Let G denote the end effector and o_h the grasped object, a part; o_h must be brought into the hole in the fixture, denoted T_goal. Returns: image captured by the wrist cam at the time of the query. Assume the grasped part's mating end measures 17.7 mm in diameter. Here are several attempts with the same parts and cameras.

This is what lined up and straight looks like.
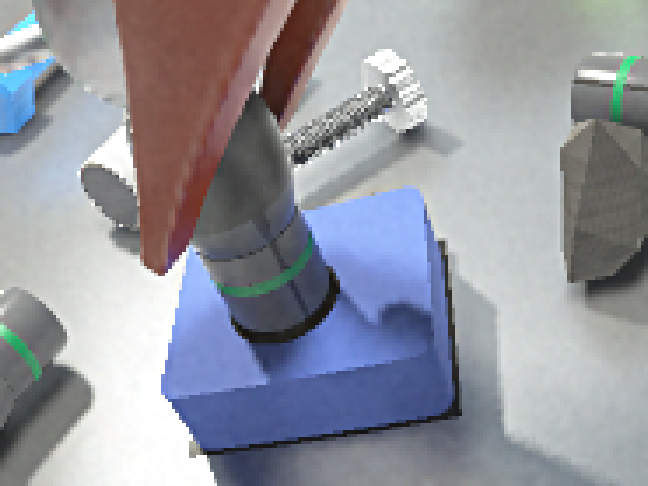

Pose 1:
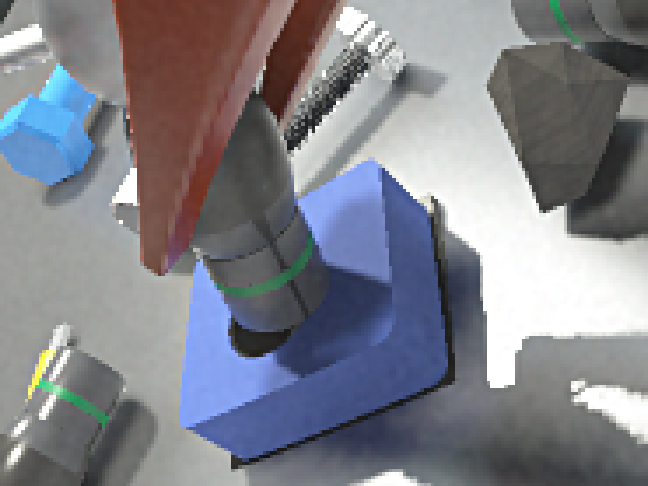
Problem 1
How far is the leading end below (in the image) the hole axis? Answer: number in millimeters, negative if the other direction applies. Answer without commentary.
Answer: -3.0

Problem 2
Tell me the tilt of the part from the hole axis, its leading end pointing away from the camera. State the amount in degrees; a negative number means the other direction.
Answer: 9

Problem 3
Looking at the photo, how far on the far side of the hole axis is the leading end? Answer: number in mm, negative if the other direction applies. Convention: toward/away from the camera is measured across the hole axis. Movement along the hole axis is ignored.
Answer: -4.4

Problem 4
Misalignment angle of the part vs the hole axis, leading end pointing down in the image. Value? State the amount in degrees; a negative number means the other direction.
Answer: 19

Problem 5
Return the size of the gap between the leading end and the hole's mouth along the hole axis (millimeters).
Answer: 3.2 mm

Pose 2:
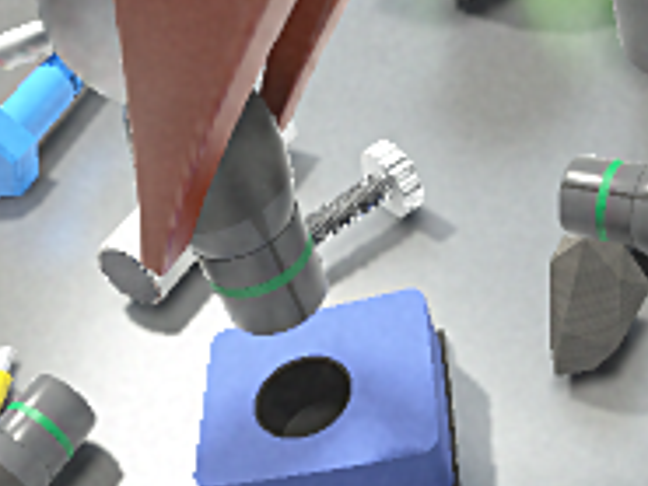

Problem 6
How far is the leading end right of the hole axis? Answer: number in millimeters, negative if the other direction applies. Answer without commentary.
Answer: 4.1

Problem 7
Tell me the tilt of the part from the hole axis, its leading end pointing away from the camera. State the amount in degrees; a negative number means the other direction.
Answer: -3

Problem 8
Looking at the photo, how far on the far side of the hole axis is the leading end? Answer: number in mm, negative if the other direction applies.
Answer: -2.0

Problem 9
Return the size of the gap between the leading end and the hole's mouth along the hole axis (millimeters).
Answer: 26.6 mm

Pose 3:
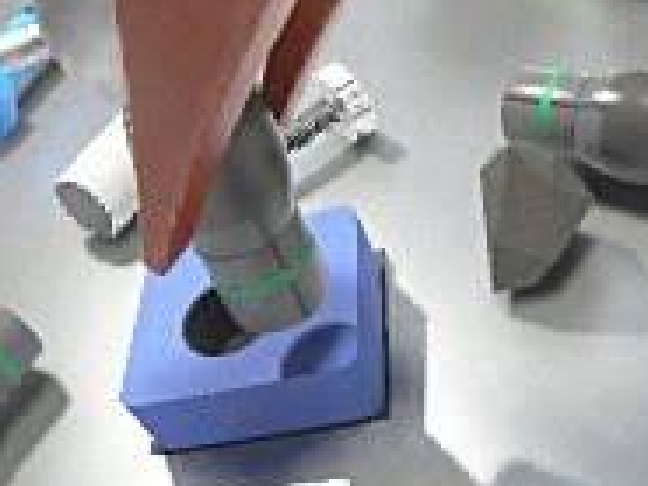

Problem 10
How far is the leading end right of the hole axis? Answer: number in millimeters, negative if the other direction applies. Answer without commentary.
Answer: 9.4

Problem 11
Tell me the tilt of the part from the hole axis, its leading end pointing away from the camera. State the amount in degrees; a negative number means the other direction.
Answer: -3

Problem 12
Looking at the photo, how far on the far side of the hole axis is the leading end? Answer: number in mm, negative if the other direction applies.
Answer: -13.4

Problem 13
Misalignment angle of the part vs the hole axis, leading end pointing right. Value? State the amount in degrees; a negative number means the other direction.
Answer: -3

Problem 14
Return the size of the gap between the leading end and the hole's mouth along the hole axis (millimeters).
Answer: 9.6 mm

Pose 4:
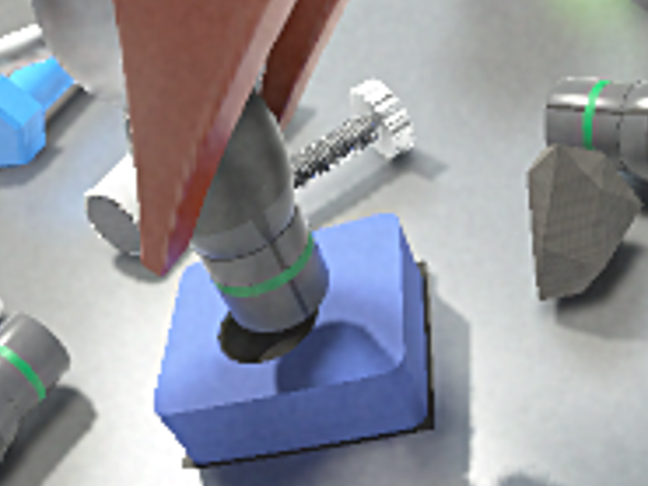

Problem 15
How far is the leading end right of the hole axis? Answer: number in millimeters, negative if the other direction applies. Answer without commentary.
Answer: 4.3

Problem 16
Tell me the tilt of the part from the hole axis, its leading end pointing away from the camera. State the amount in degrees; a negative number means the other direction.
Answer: 2

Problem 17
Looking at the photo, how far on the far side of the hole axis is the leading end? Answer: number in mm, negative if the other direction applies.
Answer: -6.0

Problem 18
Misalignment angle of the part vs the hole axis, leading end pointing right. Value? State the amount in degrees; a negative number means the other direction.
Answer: -1

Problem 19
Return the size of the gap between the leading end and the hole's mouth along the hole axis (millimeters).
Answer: 9.1 mm

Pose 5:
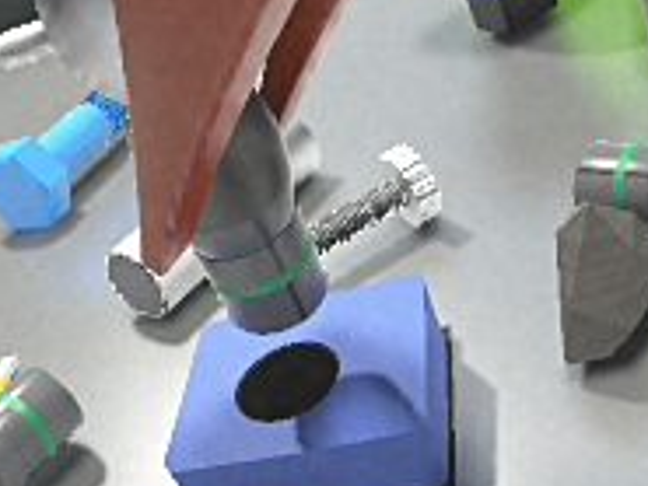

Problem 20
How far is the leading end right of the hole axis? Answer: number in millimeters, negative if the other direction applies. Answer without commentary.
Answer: 5.2

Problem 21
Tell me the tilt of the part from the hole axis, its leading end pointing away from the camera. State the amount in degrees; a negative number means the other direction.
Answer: 7

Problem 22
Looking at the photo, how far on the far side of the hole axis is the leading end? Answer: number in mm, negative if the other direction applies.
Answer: 2.0

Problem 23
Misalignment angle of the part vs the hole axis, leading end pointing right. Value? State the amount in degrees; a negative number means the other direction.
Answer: 0

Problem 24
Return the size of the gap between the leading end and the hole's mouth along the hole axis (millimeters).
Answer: 15.0 mm

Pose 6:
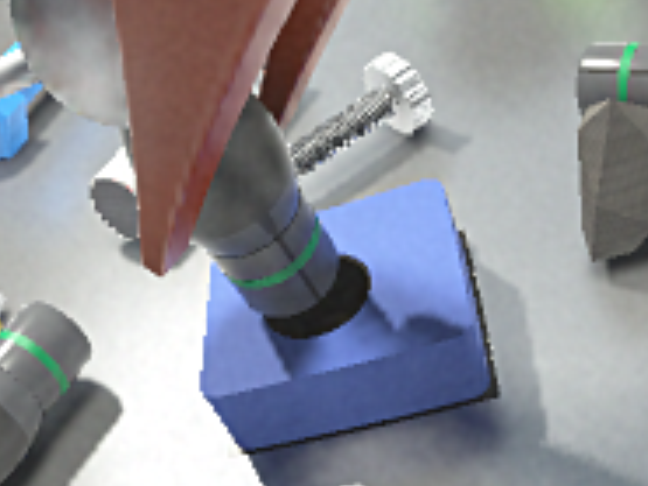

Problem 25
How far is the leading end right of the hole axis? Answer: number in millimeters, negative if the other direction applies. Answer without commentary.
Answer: -2.3

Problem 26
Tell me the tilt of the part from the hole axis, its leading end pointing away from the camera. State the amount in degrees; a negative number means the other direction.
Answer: 7

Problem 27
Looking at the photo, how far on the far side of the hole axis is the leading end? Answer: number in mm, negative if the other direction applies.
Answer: 2.5

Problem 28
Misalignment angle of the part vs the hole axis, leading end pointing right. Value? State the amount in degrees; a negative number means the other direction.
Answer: 5

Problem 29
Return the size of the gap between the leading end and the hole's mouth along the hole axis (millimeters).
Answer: 4.2 mm

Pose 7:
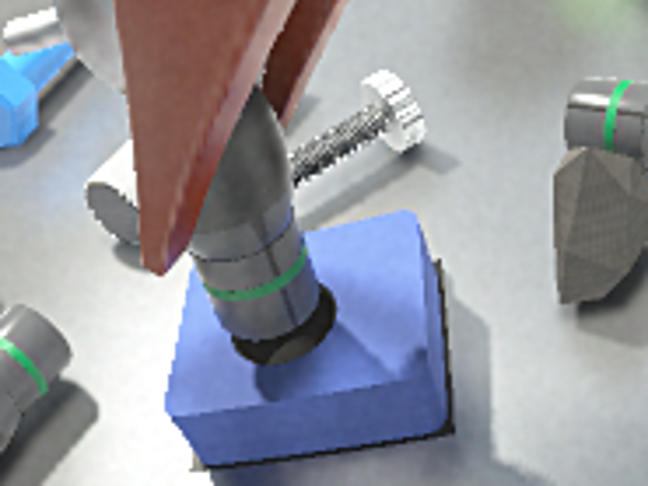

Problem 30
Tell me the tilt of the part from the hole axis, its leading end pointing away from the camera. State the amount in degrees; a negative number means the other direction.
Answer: -2

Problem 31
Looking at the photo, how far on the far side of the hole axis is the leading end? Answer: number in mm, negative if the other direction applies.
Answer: -2.4

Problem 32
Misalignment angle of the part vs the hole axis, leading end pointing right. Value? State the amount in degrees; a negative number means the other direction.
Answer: -5

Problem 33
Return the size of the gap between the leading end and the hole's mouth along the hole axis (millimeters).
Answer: 7.3 mm
